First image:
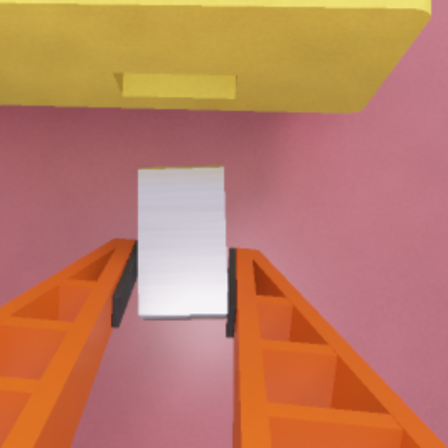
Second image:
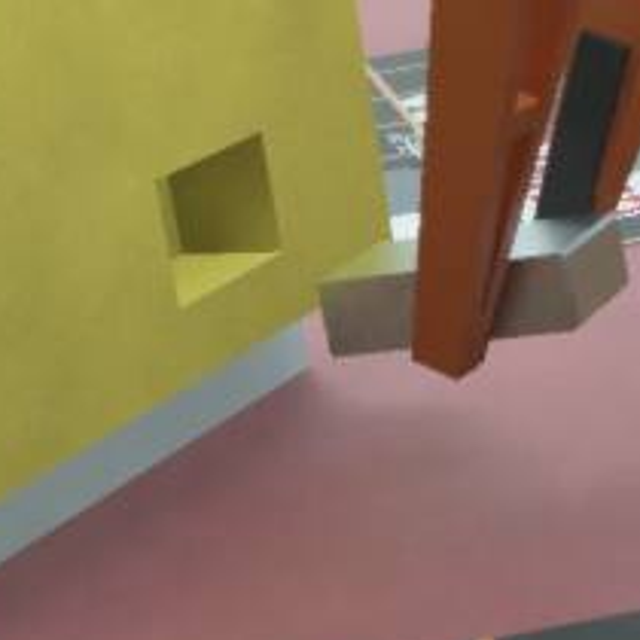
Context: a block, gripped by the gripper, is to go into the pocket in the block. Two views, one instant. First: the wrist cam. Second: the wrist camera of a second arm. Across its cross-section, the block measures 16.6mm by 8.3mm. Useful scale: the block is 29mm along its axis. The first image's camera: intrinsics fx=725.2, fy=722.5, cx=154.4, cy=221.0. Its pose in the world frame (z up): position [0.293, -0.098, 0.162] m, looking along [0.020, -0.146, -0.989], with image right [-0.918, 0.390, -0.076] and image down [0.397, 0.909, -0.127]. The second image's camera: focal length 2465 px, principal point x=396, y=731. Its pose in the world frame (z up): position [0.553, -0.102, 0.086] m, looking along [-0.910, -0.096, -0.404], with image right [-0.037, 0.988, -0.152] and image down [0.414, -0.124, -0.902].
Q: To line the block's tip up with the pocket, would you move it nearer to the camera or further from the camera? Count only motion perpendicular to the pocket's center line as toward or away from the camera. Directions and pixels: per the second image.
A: nearer
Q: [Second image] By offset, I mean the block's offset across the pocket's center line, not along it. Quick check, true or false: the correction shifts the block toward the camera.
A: True
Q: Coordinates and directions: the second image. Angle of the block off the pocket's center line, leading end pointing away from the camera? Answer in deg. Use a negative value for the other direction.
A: -2
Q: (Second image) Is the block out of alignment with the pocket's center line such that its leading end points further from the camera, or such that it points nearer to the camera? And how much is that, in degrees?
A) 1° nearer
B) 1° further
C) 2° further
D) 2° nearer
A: D
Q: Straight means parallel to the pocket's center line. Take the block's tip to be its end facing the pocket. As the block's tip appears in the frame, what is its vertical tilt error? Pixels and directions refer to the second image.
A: Tip tilted down
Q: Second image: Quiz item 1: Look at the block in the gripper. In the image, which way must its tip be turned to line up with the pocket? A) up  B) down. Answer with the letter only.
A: A
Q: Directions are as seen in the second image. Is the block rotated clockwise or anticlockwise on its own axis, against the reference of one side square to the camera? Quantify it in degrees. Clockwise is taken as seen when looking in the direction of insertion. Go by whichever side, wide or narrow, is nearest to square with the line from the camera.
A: anticlockwise, 13°
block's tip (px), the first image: x=181, y=171
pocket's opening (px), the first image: x=176, y=86
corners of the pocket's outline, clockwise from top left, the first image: x=112, y=73, x=237, y=75, x=234, y=98, x=122, y=96
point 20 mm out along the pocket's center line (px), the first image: x=171, y=190
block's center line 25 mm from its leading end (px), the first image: x=183, y=296
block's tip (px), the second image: x=352, y=299
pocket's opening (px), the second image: x=221, y=217
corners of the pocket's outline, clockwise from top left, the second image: x=155, y=180, x=261, y=131, x=282, y=251, x=179, y=308
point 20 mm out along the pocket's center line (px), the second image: x=378, y=211
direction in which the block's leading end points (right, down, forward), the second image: [-0.89, 0.03, 0.46]
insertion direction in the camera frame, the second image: [-0.87, -0.07, 0.48]
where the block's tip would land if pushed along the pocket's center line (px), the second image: x=242, y=301
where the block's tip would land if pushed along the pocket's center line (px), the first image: x=184, y=101
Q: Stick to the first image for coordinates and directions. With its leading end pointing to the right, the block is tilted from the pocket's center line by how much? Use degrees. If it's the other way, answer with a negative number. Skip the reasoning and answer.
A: -3
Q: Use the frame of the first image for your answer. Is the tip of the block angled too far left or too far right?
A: Too far left
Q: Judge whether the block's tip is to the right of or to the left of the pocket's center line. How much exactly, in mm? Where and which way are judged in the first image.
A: right, 1.7 mm
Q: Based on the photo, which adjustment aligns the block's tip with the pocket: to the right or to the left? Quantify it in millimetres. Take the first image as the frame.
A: left, 1.7 mm
